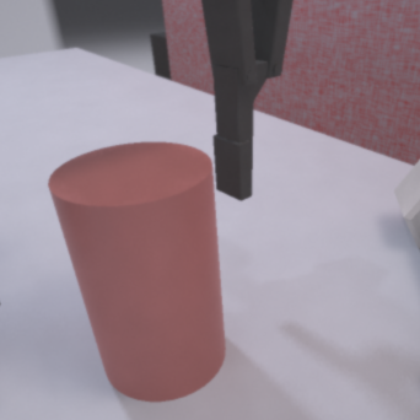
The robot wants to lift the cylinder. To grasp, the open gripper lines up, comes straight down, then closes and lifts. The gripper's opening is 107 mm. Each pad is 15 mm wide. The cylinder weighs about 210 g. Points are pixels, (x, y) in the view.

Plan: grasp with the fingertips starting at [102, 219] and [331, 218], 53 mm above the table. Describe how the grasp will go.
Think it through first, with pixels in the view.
Way in: clear.
The fingers overlap it by 39 mm from their tips.
They only catch its edge, so the first finger pushes it aside.
Answer: A finger catches its edge, and pushes it aside.
